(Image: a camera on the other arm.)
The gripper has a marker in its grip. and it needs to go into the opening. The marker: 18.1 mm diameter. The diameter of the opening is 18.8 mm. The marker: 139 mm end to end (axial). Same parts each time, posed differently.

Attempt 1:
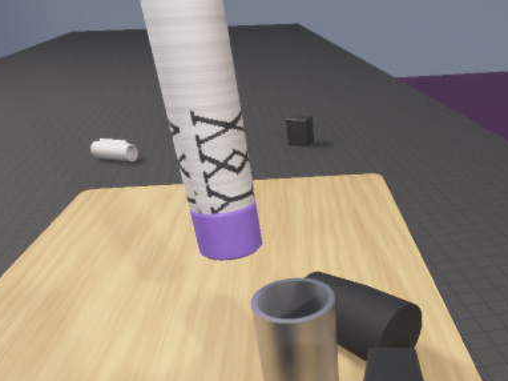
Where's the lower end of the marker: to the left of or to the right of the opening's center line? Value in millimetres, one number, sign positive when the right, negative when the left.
-14.5

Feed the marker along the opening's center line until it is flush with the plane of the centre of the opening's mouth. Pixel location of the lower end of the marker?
(234,263)

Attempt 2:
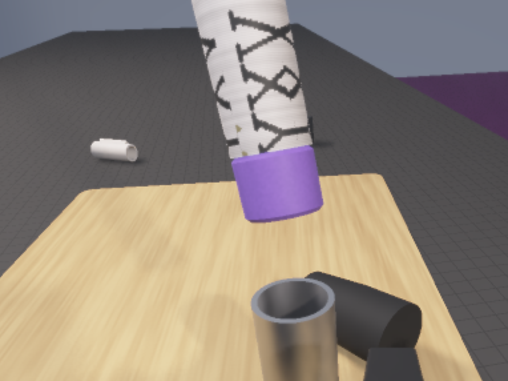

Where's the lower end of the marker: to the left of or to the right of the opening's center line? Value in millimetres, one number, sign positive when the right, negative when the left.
0.4

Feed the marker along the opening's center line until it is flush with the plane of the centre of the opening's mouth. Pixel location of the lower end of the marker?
(295,307)

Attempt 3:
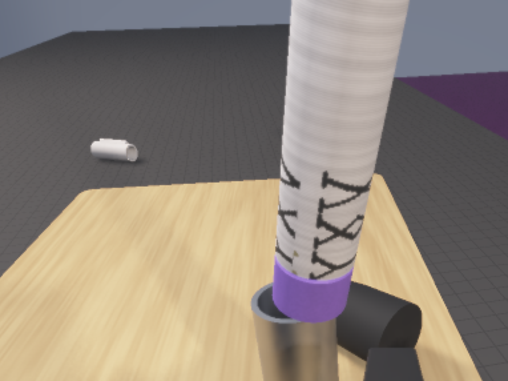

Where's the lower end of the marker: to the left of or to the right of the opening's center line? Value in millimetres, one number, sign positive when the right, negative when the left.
4.1

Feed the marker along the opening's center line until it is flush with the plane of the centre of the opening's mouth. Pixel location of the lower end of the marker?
(310,315)
